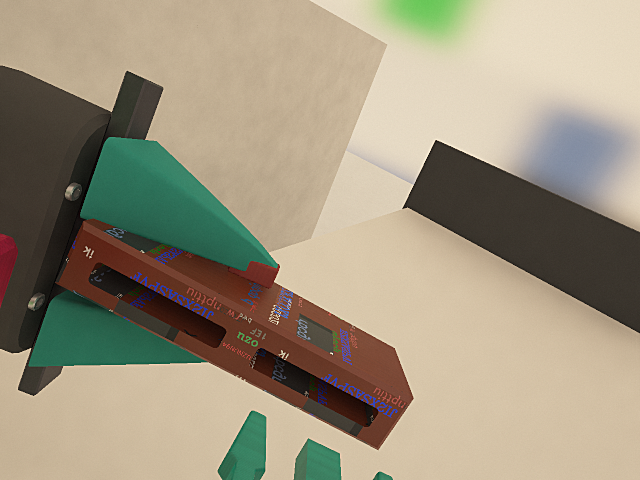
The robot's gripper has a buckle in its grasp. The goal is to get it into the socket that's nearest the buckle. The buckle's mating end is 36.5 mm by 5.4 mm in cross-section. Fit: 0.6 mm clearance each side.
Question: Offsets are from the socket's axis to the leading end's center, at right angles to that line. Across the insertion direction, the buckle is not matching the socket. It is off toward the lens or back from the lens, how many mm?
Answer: Toward the lens, 1.8 mm.

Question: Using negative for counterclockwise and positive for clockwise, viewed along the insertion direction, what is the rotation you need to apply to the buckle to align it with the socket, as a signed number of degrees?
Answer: +2°

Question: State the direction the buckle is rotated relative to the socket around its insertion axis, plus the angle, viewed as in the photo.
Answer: counterclockwise, 2°

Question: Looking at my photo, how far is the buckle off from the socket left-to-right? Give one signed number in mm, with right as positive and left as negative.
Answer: +1.1 mm

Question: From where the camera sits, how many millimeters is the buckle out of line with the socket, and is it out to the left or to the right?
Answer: 1.1 mm, to the right

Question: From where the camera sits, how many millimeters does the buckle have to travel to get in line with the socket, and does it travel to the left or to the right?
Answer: 1.1 mm, to the left
